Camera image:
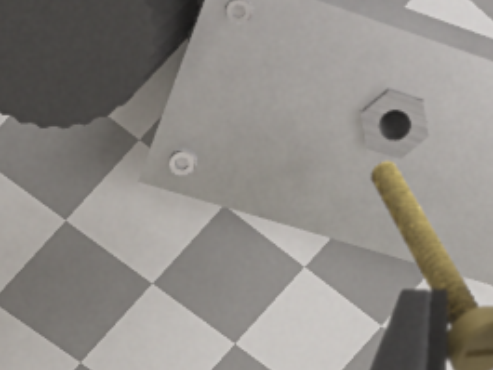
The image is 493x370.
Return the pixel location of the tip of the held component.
(383, 171)
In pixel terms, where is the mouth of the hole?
(395, 125)
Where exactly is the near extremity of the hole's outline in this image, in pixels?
(393, 109)
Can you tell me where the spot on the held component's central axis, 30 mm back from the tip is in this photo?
(479, 342)
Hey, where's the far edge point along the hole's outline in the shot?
(396, 140)
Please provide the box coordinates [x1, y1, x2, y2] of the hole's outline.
[378, 109, 411, 140]
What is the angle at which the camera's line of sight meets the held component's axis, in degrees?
44°
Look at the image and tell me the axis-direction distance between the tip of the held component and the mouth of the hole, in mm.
17.5 mm
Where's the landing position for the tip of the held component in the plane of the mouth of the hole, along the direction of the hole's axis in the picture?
(379, 128)
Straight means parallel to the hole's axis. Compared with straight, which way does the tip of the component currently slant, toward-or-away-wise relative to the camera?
Toward the camera
